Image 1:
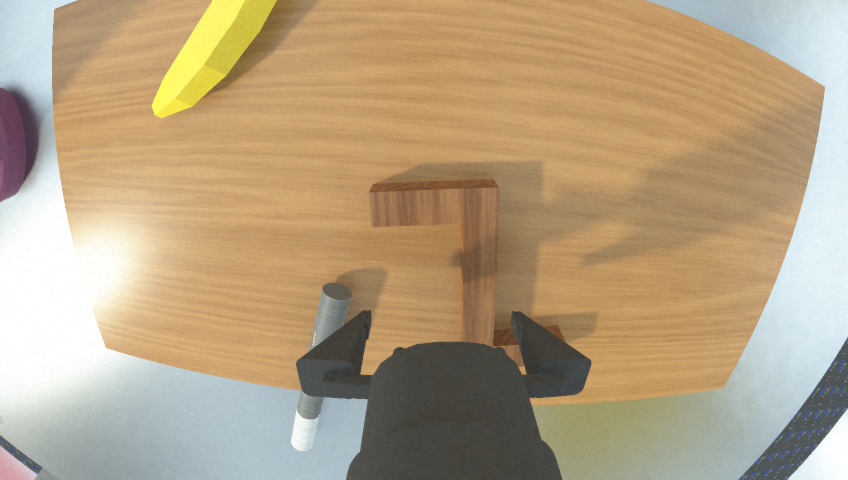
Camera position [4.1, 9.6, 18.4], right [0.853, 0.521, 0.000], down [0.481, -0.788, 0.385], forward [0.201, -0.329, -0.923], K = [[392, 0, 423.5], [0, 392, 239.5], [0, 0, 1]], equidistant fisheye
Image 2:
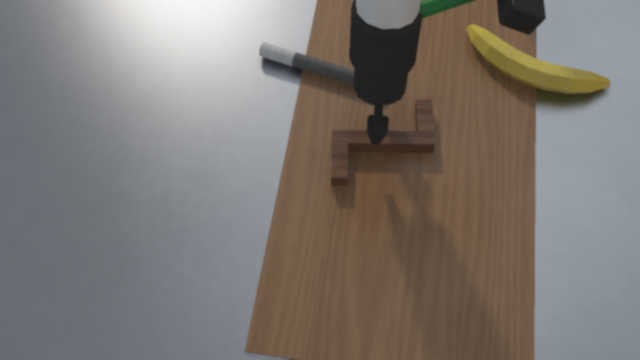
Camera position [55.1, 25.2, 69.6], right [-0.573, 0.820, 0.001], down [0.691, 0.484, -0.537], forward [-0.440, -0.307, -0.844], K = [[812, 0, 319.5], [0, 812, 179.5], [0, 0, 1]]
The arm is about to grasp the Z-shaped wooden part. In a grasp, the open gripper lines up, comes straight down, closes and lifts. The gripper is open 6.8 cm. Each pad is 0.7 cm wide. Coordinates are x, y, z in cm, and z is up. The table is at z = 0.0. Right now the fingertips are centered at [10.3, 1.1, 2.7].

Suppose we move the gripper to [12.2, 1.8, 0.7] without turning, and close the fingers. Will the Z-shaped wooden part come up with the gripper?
Yes

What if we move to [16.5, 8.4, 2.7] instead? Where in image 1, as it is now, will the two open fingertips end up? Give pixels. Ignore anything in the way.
[566, 258] and [680, 257]

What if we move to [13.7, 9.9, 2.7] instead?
[538, 200] and [667, 206]

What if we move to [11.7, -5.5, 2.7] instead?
[340, 403] and [458, 406]

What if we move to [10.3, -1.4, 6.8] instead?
[335, 406] and [493, 408]
